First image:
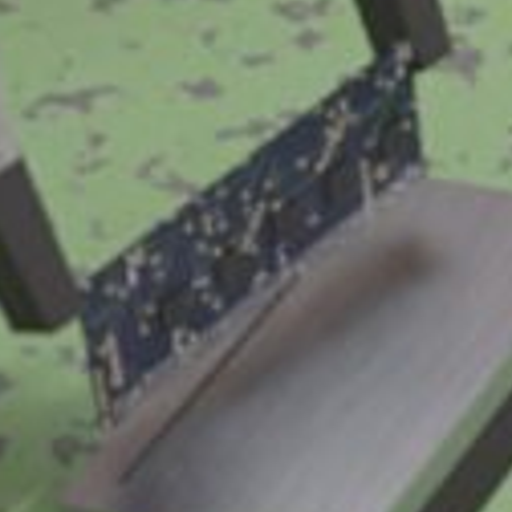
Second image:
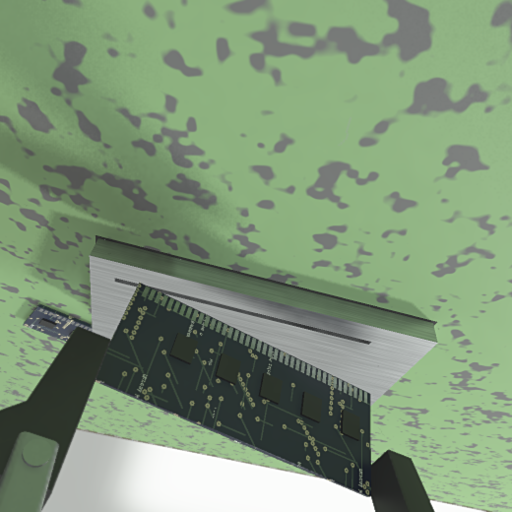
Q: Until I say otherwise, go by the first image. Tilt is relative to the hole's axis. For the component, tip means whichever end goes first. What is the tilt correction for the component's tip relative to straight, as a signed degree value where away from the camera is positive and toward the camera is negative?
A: -4.7°
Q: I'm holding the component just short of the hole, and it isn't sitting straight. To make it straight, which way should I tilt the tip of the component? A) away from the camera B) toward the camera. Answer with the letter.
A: B
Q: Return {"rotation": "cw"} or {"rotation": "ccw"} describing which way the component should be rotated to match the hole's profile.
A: {"rotation": "ccw"}
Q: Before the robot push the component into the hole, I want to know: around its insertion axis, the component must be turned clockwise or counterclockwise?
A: Counterclockwise
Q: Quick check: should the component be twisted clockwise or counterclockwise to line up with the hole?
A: counterclockwise
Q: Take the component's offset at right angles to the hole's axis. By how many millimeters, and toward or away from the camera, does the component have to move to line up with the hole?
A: 4 mm toward the camera.
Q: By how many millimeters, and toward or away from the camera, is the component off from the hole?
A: 4 mm away from the camera.
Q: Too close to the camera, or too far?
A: Too far.
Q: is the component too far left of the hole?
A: no
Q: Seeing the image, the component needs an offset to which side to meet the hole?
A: The left
